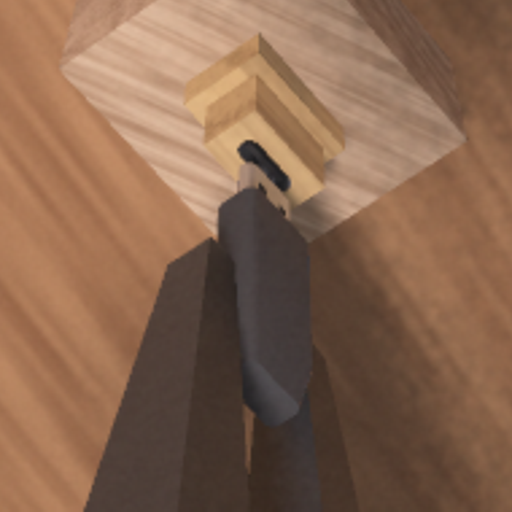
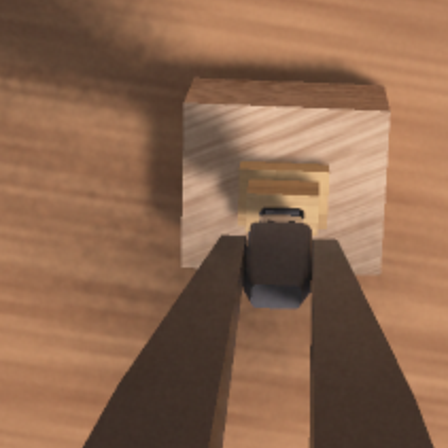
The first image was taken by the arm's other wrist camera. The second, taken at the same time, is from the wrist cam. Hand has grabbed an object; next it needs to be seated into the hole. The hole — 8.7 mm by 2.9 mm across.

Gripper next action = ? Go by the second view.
It's lined up and straight, so slide it straight in.
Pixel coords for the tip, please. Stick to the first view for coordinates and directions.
(264, 186)
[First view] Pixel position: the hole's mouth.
(264, 166)
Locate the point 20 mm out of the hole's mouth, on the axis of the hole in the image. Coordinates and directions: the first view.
(263, 281)
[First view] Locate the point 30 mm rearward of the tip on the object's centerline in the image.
(262, 379)
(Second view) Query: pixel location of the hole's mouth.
(282, 214)
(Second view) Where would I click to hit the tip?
(281, 221)
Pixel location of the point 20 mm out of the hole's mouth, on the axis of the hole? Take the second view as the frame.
(279, 257)
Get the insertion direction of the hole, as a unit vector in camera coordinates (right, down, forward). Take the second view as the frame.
[0.00, -0.23, 0.97]
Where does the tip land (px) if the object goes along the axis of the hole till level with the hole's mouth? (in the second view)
(282, 214)
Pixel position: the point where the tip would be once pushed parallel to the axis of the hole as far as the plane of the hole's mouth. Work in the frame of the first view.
(264, 167)
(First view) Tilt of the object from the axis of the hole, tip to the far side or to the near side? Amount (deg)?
0 deg
